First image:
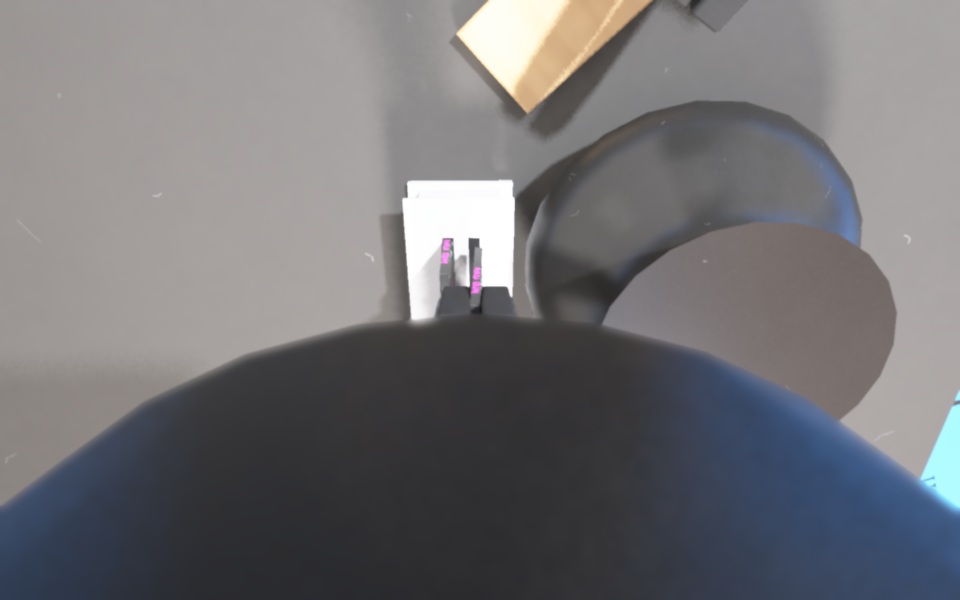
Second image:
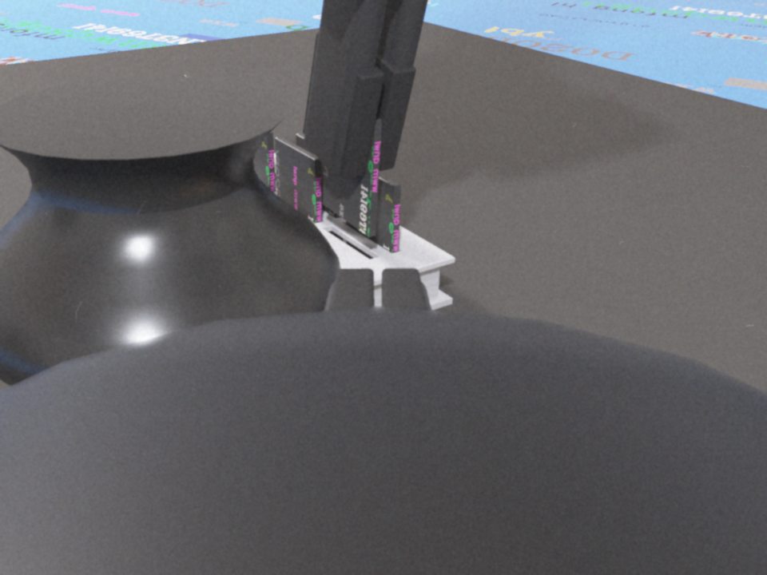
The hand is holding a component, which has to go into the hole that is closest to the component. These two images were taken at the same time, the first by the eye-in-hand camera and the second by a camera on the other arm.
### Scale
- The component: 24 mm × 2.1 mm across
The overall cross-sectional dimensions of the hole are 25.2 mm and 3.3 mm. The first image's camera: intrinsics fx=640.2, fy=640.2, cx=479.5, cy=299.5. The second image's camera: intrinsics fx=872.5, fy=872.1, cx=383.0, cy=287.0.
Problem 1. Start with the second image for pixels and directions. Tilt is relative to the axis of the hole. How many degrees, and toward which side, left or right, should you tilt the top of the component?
2 degrees, left
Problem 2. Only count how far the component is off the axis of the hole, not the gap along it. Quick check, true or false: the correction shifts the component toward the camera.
False
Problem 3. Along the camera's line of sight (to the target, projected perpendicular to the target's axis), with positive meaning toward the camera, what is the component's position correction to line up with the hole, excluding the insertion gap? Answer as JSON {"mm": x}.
{"mm": -1.7}
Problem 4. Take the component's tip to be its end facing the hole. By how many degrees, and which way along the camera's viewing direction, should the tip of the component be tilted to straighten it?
2° toward the camera
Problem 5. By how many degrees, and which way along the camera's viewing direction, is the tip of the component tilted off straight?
2° away from the camera
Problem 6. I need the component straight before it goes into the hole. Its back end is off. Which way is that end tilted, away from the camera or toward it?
Toward the camera.
